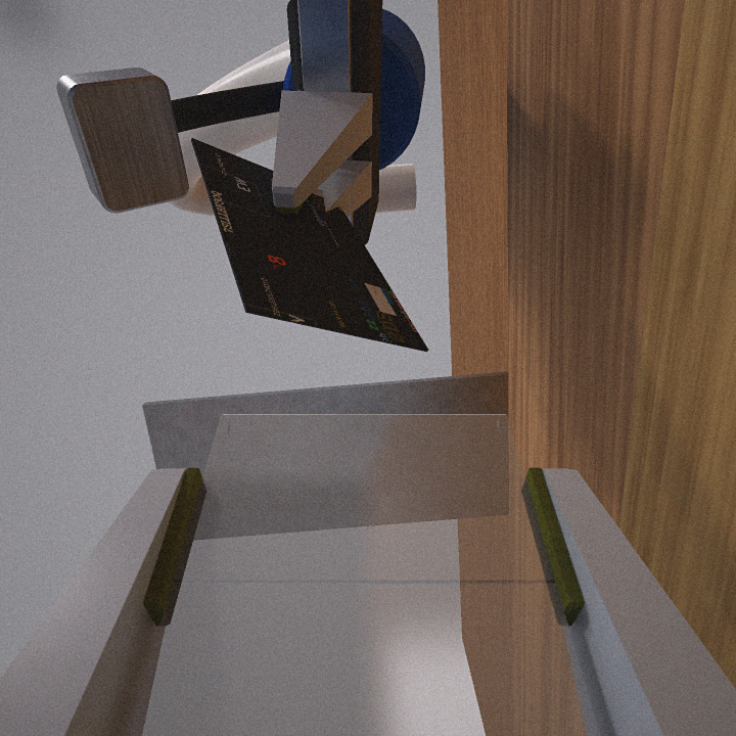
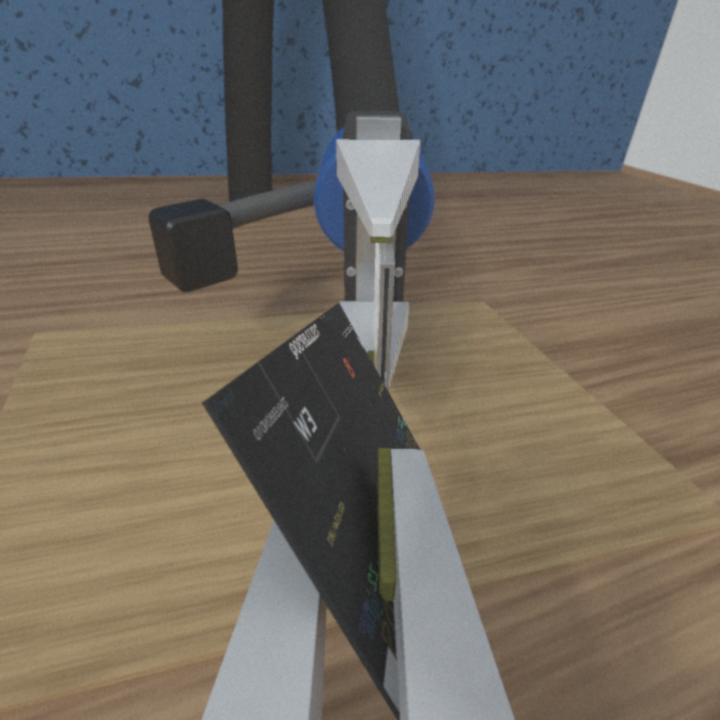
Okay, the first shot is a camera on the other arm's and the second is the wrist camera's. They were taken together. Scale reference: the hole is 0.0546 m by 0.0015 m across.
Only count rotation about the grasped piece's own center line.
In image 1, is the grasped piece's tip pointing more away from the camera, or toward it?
toward
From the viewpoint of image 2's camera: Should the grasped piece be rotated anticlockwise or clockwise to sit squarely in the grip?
clockwise
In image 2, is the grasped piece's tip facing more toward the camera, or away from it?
away
